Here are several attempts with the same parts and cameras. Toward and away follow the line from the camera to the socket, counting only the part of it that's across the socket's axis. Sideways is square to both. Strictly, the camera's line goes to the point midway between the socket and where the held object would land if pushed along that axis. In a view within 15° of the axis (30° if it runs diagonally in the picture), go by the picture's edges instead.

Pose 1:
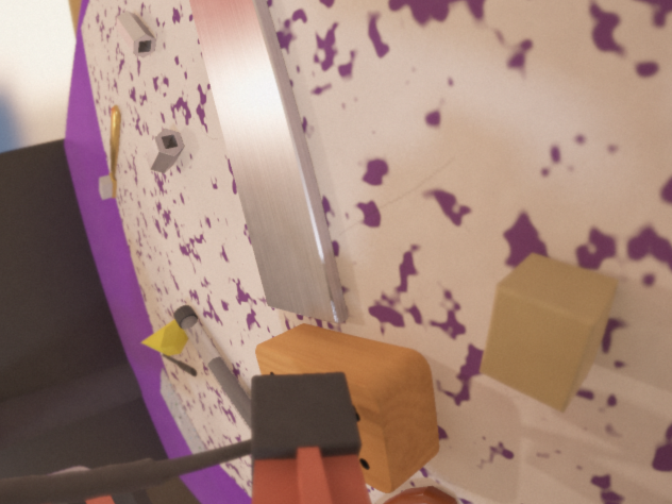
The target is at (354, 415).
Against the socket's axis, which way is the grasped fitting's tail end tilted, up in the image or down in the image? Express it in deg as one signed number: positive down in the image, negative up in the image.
-8
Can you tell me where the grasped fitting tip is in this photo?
(351, 410)

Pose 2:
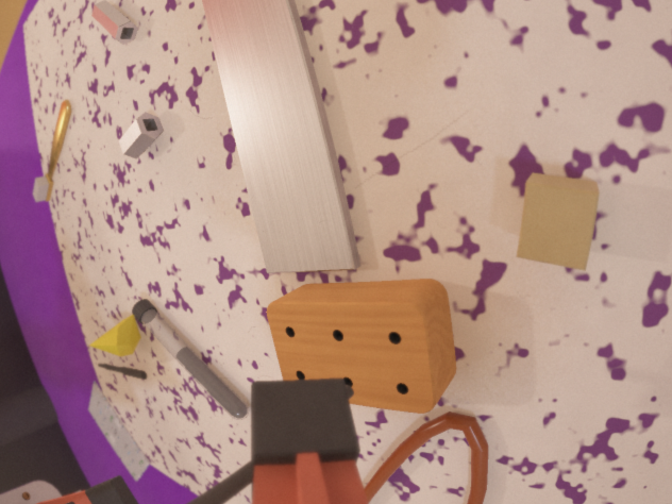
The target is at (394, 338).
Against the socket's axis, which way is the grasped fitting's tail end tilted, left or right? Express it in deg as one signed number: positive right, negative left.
-1
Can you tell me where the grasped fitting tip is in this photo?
(348, 390)

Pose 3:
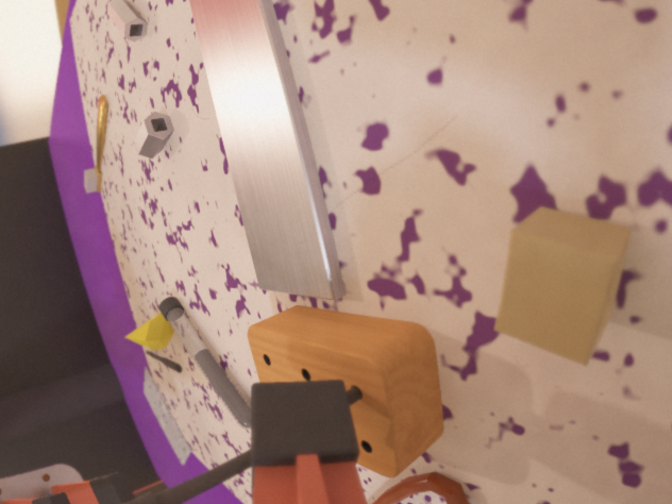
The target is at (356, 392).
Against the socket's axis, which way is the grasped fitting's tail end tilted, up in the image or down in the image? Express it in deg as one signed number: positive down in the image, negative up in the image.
0
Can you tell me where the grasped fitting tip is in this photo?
(356, 393)

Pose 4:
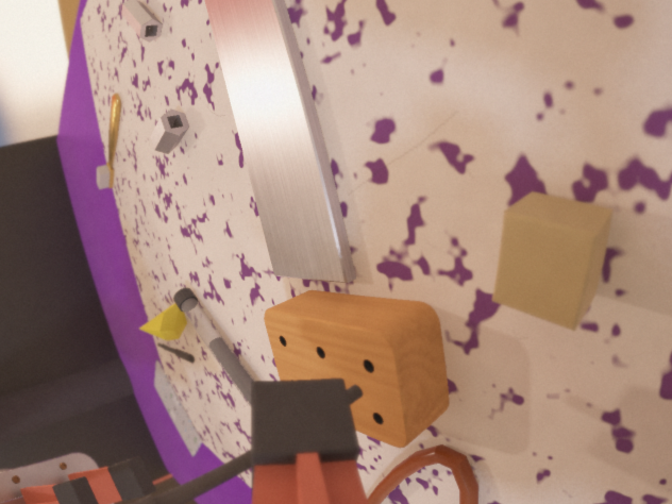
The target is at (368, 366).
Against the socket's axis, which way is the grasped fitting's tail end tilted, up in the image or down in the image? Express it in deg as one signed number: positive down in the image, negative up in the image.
1
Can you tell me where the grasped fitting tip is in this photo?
(358, 390)

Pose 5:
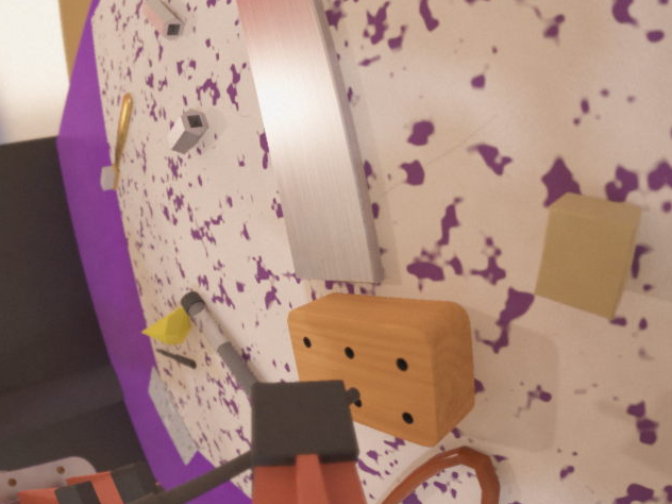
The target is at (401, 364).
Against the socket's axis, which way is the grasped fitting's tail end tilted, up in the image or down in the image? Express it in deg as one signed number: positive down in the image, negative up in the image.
2
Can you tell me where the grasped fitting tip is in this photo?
(355, 393)
